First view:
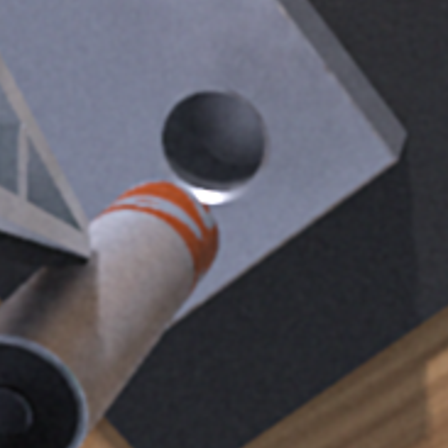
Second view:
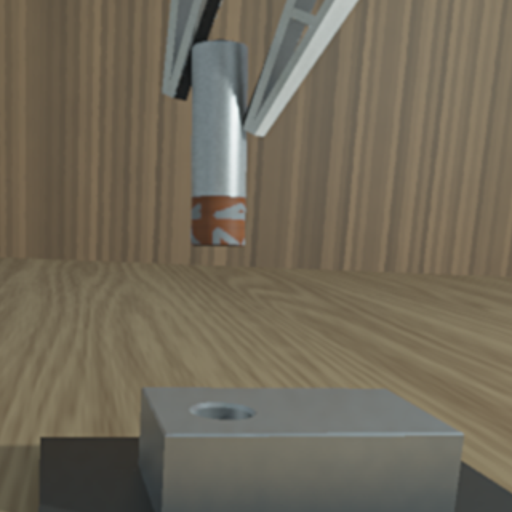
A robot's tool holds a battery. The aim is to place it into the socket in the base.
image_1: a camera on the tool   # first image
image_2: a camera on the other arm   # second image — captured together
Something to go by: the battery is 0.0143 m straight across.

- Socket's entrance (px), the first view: [211, 144]
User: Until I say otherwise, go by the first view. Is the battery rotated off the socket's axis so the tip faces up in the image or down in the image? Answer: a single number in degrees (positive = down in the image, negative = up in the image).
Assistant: -4
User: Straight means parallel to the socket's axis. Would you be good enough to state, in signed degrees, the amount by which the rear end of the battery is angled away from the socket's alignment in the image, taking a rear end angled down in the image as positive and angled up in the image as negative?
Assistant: +4°
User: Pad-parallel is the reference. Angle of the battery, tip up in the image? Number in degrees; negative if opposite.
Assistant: 25
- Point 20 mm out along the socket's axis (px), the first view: [183, 169]
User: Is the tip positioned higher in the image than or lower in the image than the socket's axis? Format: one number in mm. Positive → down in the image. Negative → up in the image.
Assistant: 3
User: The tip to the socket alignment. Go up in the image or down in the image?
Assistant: Up
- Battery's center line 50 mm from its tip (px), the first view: [9, 407]
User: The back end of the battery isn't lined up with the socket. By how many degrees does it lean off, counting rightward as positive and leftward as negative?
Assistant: -3°
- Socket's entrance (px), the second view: [222, 410]
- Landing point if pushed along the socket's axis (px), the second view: [208, 411]
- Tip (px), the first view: [164, 233]
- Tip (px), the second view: [217, 246]
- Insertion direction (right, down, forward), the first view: [0.02, -0.35, 0.94]
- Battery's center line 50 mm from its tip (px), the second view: [220, 47]
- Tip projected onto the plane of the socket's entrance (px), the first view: [231, 163]
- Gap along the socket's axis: 45 mm
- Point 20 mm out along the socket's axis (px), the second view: [227, 340]
